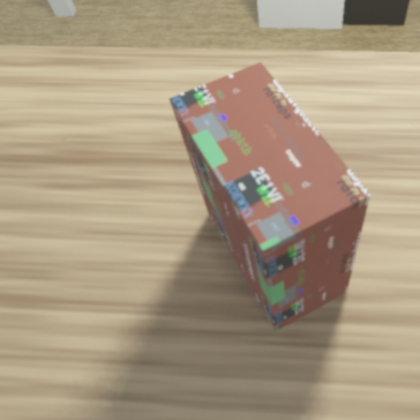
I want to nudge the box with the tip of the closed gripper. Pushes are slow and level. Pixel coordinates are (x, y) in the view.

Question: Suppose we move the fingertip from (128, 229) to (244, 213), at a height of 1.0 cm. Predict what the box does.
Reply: It slides, and turns clockwise by about 30° (seen from above).
